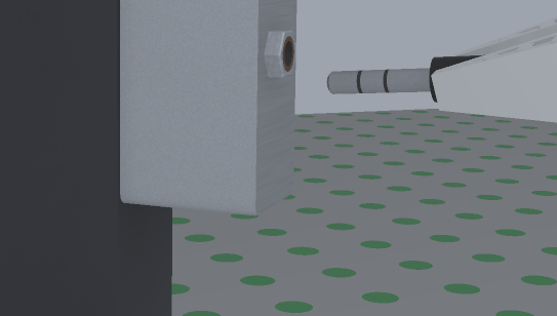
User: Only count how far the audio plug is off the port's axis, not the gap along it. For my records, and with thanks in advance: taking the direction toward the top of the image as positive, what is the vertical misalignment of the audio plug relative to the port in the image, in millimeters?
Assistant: -7.5 mm
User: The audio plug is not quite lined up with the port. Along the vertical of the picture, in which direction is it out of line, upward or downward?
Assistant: Downward
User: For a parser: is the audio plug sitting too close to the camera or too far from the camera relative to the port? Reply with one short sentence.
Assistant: It is too far from the camera.
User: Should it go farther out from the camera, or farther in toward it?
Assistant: Farther in toward the camera, 5.3 mm.
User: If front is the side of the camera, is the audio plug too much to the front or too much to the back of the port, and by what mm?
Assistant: Too much to the back, 5.3 mm.
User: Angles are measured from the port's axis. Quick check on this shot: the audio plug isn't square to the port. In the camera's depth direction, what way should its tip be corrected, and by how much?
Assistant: Toward the camera, 4°
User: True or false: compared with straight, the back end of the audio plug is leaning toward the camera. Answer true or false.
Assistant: true
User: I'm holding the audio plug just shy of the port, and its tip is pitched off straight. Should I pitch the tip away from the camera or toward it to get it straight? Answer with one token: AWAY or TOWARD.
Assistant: TOWARD
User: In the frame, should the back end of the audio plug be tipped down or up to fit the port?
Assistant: down
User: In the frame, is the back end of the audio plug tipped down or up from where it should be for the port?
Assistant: up
